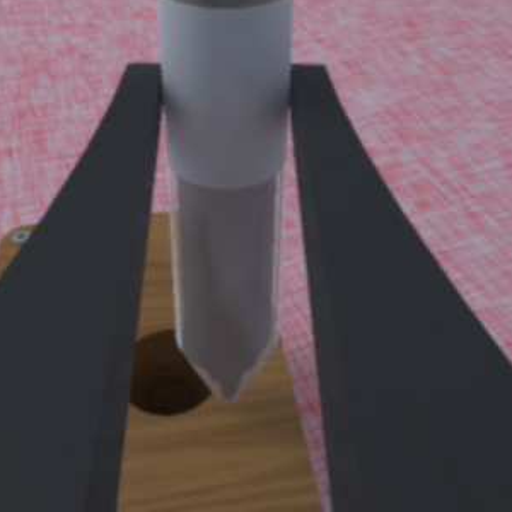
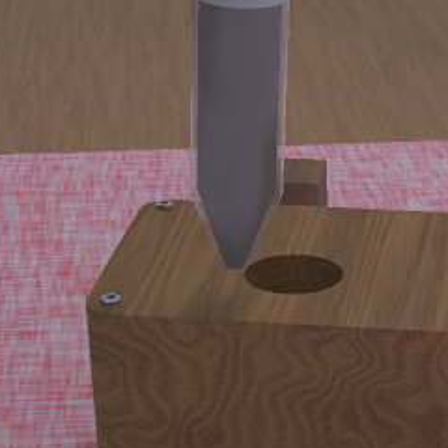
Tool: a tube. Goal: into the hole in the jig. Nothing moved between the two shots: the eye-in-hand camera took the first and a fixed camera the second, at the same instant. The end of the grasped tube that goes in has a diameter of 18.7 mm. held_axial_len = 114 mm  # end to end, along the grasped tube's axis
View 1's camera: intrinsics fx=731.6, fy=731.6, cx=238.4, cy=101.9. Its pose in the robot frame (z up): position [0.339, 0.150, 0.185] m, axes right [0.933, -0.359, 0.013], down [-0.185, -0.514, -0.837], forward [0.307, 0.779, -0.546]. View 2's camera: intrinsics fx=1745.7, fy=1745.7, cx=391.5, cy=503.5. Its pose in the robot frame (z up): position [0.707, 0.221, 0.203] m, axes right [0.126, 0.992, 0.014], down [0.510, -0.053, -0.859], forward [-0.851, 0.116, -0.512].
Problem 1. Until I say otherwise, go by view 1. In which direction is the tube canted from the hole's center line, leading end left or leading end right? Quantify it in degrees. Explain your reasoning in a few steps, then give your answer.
Leading end at (228, 393)
50 mm back along its center line: (226, 186)
If it were straight, that would be at (229, 196)
The difference has a component of 1.9 px left
At about 6.27 px/mm, that's 1.9 / 6.27 = 0.3 mm
Its top leans asin(0.3 / 50) = 0° that way
=> 0°

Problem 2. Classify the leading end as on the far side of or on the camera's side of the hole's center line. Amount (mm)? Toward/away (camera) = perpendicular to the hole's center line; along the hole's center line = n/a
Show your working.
View 1: leading end at (228, 393), hole at (168, 370)
View 2: leading end at (234, 269), hole at (293, 273)
Let g be the gap along the axis, d the offset away from view 1's camera, and s the offset to the right in view 1
s ≈ 11.8 mm
In view 1 it looks -5.3 mm out along the axis: 0.6 g + 0.8 d - 0.05 s = -5.3
In view 2 it looks 1.1 mm out along the axis: 0.92 g - 0.09 d - 0.39 s = 1.1
Solving: g = 5.2 mm, d = -9.8 mm
=> Camera's side, 9.8 mm

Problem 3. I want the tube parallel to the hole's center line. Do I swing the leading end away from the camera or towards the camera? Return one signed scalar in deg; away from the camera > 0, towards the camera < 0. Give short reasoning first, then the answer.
If it were straight, the tube would be seen about 35° from end-on
It's seen about 38° from end-on
Its top leans 38 - 35 = 3° away from the camera, so its leading end points towards the camera
=> 3

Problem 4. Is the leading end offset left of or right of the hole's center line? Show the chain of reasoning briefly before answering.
Leading end at (228, 393), hole at (168, 370)
Gap along the axis ≈ 5.2 mm
Pushed straight in, it lands at (227, 409)
Its miss has a component of 57.9 px right
Scale that way ≈ 4.91 px/mm
Offset = 57.9 / 4.91 = 11.8 mm
=> Right
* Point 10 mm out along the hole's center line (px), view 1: (167, 338)
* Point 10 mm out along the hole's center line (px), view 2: (292, 229)
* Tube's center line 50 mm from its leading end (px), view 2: (239, 28)
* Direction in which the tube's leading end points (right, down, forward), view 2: [-0.07, 0.86, 0.51]
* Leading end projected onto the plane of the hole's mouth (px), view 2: (235, 292)

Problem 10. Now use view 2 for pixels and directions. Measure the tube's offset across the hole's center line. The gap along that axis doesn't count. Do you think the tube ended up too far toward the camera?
Yes

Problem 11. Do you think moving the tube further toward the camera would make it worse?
Yes
